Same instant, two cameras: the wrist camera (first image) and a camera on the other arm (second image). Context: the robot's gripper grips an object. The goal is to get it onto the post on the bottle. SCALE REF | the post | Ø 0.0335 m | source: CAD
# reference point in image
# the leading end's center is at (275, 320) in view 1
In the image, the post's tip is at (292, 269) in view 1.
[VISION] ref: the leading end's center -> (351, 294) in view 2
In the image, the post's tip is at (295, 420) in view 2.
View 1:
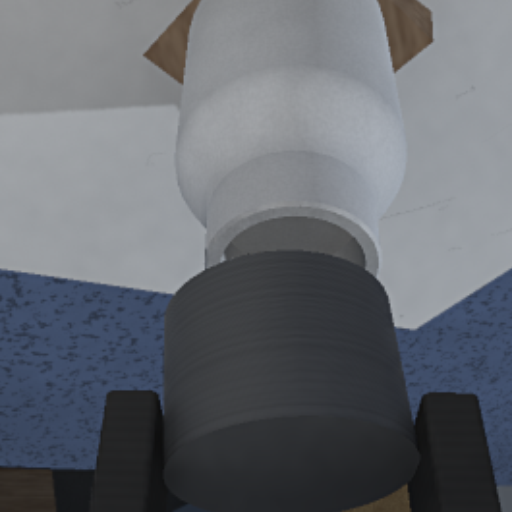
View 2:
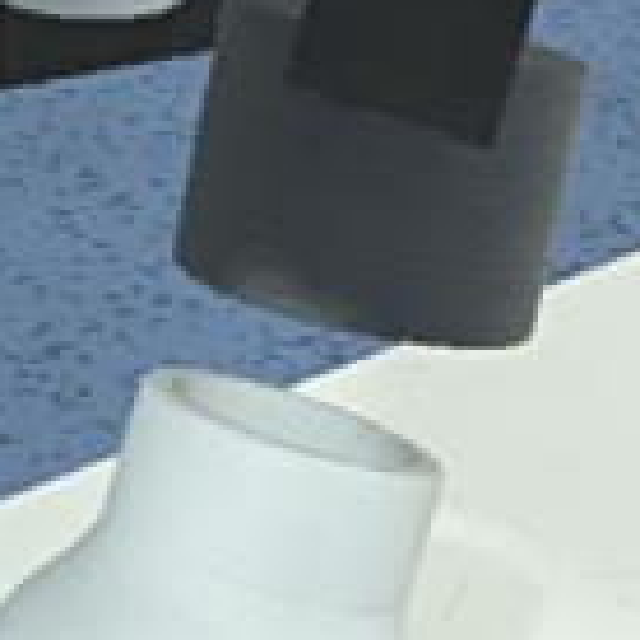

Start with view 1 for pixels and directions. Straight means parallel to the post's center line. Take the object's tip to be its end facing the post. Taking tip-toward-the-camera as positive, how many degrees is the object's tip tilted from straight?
5 degrees
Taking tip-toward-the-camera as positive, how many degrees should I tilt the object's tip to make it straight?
-5 degrees
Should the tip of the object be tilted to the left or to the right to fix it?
The tip should be tilted to the right.
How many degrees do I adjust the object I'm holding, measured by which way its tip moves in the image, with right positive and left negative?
4°
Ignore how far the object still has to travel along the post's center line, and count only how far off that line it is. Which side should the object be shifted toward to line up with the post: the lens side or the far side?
the far side
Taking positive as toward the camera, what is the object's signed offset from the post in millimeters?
+2 mm
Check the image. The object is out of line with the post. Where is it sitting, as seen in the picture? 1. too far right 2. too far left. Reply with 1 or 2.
2
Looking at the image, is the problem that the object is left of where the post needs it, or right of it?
It's left of it.
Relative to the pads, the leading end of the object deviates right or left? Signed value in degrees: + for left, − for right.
4
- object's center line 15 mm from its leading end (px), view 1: (282, 395)
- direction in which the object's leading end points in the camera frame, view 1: [-0.02, -0.82, 0.57]
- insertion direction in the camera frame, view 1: [0.06, -0.77, 0.64]
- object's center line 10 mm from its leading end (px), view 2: (370, 202)
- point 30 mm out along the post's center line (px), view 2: (380, 145)
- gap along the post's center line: 0.014 m
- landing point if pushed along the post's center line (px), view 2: (312, 420)
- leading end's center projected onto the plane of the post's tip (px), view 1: (274, 263)
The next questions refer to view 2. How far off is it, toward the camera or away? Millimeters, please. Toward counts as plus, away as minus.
-3 mm
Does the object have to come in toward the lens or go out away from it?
in
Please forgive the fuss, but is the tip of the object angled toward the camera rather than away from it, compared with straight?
No
